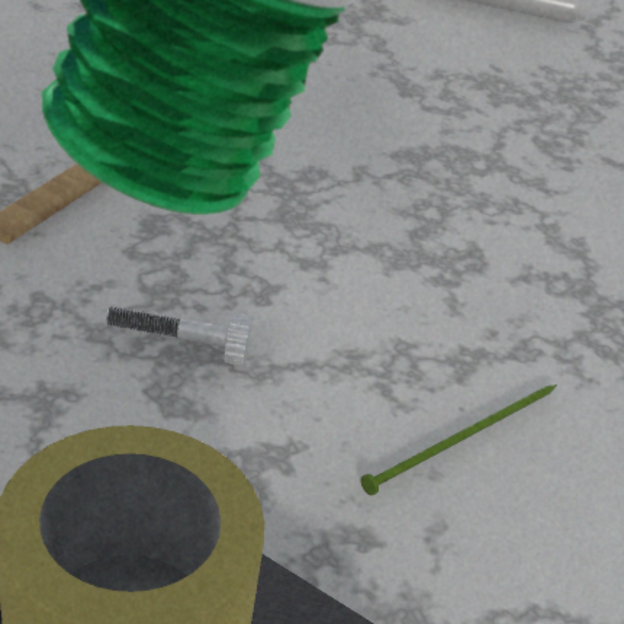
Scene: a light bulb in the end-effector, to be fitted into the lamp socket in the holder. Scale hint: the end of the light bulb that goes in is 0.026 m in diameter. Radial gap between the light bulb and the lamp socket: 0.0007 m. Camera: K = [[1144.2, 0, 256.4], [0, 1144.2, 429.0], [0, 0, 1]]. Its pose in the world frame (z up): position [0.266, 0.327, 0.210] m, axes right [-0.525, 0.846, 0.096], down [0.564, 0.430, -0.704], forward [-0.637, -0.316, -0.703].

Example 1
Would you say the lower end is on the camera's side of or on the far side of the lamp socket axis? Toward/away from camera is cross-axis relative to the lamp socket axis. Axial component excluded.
far side
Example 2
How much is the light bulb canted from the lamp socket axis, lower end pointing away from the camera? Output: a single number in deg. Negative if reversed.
-4
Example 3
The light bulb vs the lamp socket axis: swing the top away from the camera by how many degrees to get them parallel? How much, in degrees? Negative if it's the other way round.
-4
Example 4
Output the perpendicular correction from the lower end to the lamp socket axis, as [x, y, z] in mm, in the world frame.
[1.4, 0.4, 0.0]
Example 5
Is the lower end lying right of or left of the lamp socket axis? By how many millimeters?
right, 0.5 mm
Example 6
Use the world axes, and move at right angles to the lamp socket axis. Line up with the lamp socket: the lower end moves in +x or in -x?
+x
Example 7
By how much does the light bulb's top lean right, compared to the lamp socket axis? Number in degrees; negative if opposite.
20
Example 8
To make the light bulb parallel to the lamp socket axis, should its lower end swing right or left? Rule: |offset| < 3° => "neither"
right
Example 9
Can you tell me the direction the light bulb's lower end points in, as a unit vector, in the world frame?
[0.25, -0.25, -0.94]
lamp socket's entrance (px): (131, 518)
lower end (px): (145, 150)
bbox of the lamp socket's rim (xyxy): [39, 453, 220, 591]
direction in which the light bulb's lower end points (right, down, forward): [-0.43, 0.69, 0.58]
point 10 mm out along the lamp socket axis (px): (132, 474)
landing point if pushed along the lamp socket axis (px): (134, 511)
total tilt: 20°
